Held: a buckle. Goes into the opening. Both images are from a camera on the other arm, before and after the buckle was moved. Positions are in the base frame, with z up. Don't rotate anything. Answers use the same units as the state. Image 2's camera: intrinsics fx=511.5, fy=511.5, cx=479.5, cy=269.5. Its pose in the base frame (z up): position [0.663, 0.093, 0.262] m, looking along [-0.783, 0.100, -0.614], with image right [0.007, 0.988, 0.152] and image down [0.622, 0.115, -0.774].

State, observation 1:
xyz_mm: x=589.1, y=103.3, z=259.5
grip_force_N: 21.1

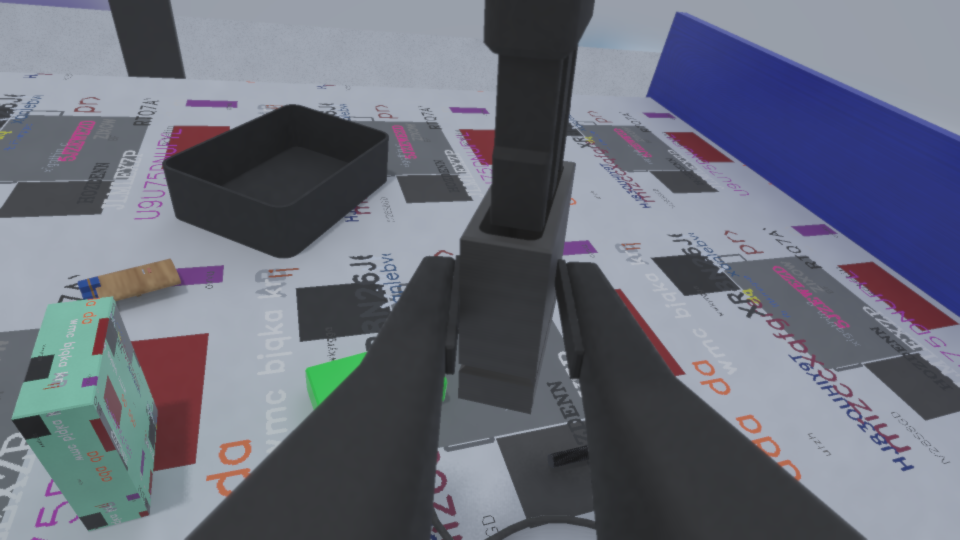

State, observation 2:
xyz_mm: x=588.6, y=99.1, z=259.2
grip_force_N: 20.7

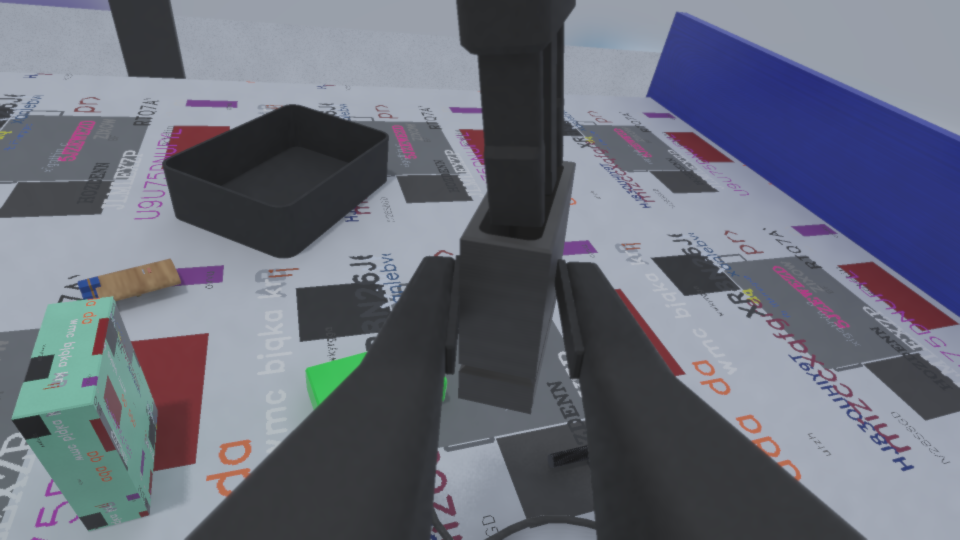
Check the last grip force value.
20.7 N

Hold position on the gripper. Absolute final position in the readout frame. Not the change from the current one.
x=588.6, y=99.1, z=259.2

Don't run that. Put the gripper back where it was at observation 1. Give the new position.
x=589.1, y=103.3, z=259.5
